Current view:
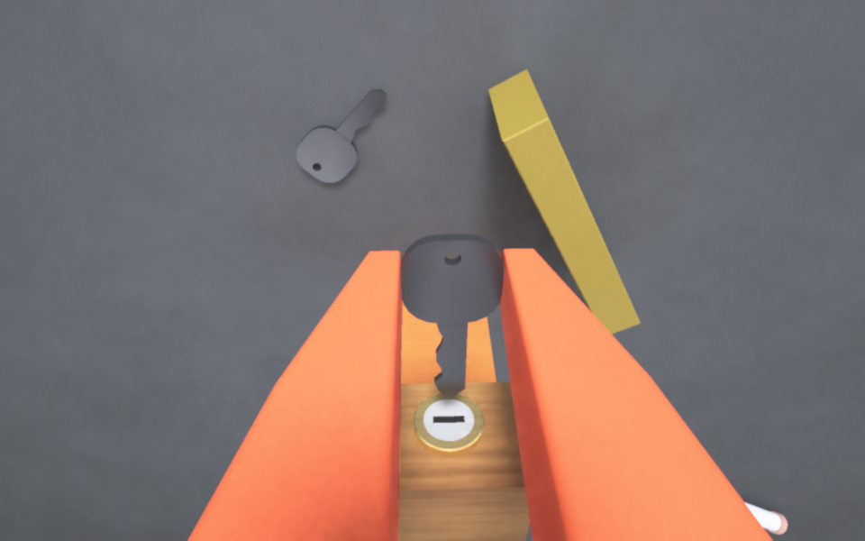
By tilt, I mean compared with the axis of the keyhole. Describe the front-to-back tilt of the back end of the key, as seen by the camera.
Leaning away from the camera

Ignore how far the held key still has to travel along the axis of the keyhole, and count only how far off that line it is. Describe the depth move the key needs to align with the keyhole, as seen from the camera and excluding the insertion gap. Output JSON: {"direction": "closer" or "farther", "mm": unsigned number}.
{"direction": "closer", "mm": 1.2}
